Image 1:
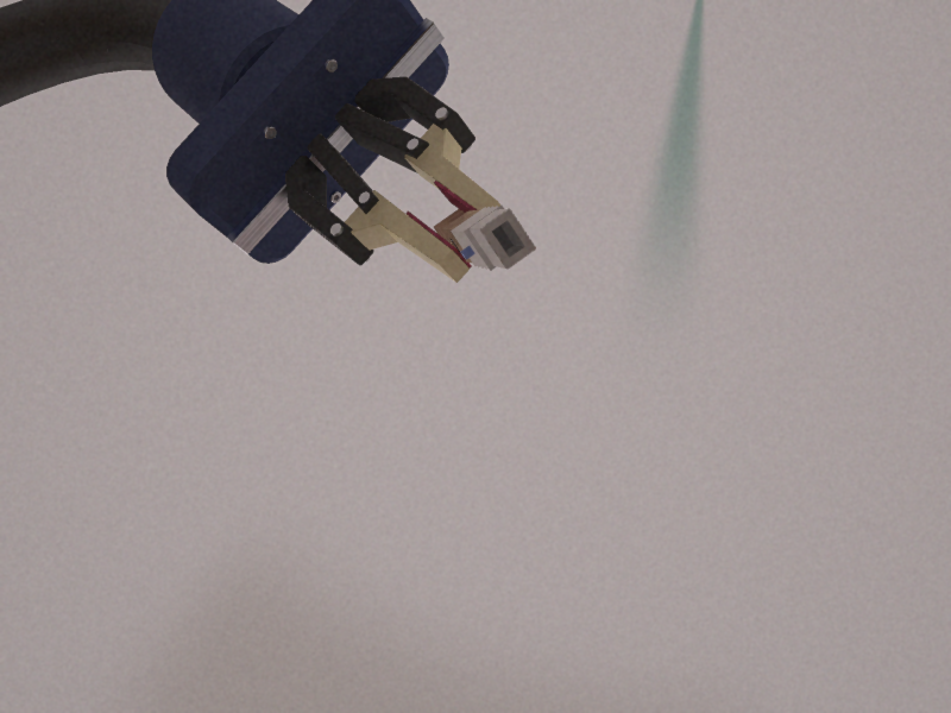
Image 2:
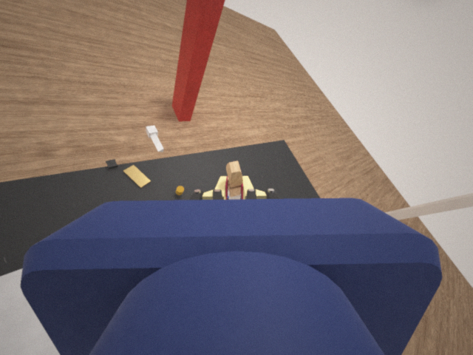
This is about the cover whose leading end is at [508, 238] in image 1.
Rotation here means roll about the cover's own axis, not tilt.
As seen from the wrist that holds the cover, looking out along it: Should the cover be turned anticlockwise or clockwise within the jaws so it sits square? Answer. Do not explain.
Clockwise
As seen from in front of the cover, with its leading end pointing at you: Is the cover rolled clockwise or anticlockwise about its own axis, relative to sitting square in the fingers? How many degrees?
13° clockwise
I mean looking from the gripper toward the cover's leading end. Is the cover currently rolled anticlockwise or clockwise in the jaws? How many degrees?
13° anticlockwise
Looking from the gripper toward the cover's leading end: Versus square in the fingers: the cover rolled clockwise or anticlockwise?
Anticlockwise
